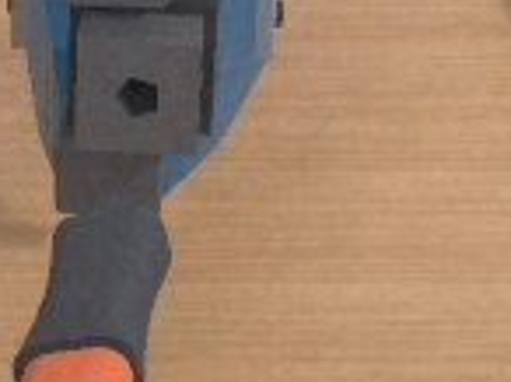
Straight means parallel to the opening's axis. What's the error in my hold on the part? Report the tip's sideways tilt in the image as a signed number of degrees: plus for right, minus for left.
3°

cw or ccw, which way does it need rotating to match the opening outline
cw

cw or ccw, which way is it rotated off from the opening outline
ccw

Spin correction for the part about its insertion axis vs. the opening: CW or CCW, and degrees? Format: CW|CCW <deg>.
CW 15

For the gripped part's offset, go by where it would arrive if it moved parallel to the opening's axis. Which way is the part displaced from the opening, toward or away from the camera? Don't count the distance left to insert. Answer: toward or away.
toward

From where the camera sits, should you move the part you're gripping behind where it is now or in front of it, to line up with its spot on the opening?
Behind
